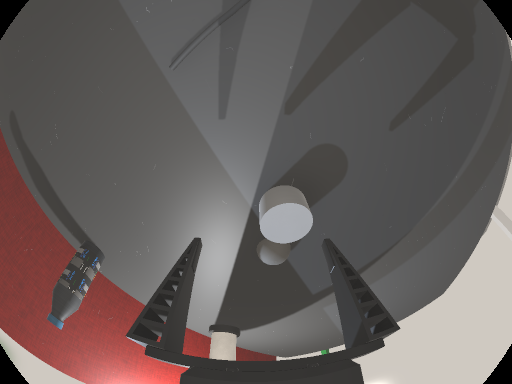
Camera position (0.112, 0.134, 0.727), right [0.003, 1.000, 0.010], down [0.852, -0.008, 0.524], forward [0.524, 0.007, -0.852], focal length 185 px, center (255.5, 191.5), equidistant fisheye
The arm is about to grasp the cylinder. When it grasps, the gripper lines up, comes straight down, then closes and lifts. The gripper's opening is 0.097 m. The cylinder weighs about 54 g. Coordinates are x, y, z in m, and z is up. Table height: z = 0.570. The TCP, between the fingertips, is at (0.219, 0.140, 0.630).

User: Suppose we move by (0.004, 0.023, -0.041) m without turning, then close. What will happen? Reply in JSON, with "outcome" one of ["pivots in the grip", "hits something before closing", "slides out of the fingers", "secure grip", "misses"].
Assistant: {"outcome": "secure grip"}
